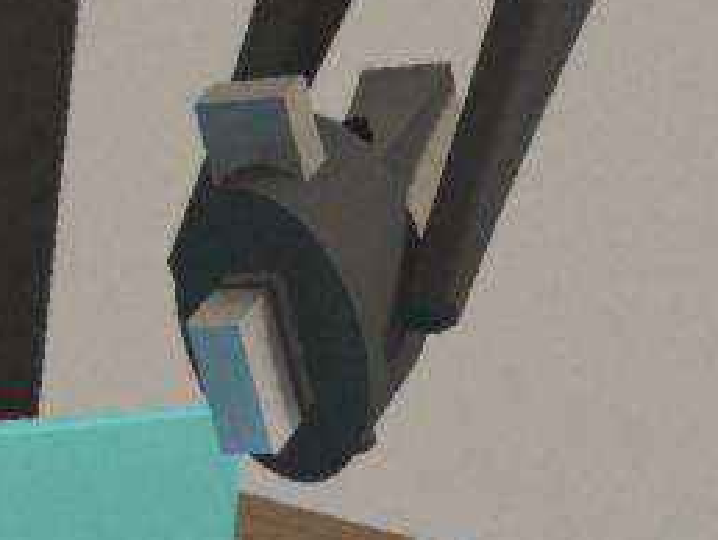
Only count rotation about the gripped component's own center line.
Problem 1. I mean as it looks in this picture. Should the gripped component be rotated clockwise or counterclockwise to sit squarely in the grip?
Clockwise

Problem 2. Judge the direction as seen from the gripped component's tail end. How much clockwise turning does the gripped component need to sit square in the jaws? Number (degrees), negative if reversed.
-12

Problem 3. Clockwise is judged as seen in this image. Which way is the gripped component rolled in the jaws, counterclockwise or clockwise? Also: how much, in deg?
12 degrees counterclockwise
